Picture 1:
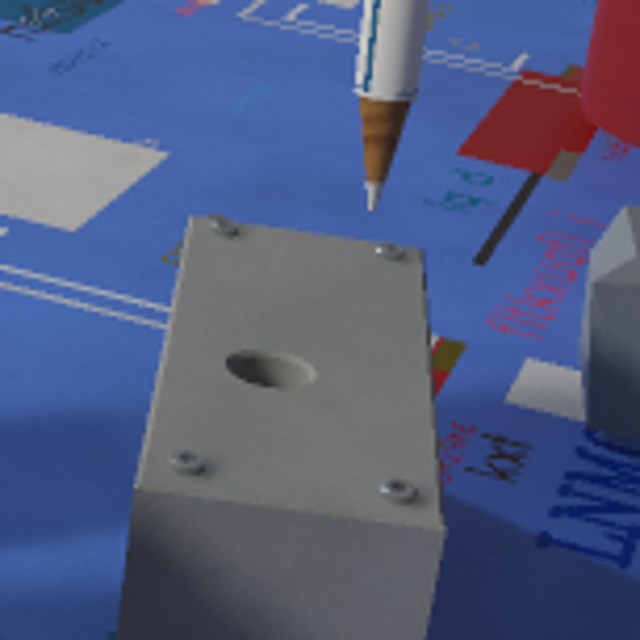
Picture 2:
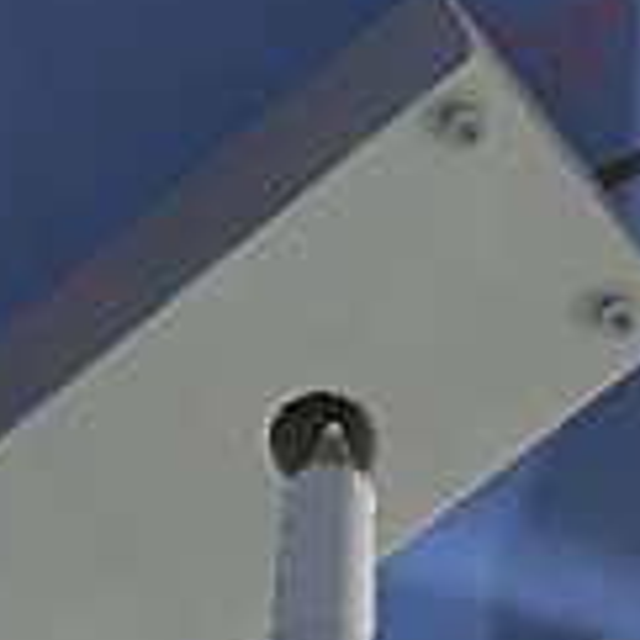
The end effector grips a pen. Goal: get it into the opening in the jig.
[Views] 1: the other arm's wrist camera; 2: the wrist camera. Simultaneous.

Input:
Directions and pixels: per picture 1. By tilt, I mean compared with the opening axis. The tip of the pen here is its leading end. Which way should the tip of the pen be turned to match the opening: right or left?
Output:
Left
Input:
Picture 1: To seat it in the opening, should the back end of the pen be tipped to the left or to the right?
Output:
right
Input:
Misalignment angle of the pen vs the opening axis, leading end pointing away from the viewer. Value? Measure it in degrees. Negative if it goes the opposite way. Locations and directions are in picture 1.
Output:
-8
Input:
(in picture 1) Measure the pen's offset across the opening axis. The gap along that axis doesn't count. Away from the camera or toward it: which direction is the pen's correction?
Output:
Away from the camera.
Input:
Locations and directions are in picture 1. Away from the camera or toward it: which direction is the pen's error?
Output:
Toward the camera.
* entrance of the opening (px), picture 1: [271, 368]
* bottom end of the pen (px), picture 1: [372, 209]
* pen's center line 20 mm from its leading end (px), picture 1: [392, 44]
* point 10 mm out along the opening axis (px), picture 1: [281, 296]
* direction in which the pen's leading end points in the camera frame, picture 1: [-0.12, 0.96, 0.27]
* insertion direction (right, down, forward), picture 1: [-0.15, 0.90, 0.40]
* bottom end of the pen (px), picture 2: [333, 426]
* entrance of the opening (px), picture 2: [319, 442]
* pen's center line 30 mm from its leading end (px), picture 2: [323, 603]
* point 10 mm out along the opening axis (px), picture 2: [326, 480]
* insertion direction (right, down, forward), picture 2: [-0.04, -0.39, 0.92]
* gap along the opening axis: 25.7 mm
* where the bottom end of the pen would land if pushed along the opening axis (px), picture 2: [316, 333]
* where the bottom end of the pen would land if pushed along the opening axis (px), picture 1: [340, 401]
